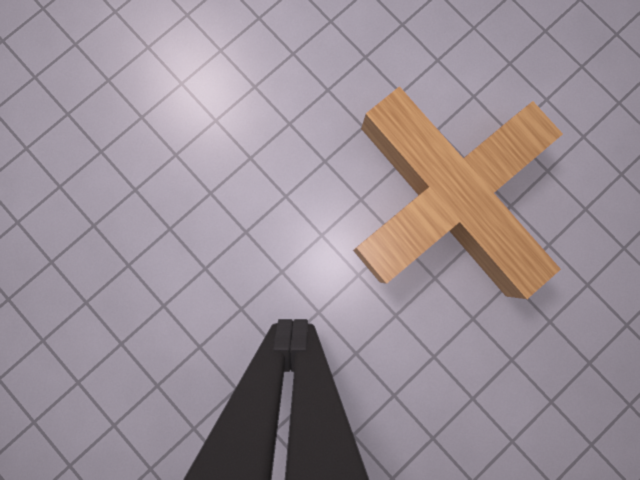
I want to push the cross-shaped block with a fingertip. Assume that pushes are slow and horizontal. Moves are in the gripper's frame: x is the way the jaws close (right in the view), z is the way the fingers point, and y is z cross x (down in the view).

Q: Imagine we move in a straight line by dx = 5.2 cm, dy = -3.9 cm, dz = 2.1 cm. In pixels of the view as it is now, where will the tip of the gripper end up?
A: [412, 228]

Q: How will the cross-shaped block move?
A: It slides along with almost no turn.

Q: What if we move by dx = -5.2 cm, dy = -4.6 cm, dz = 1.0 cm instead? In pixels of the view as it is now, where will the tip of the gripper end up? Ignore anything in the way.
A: [164, 219]

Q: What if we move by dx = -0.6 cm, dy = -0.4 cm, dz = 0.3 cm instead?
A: [280, 317]
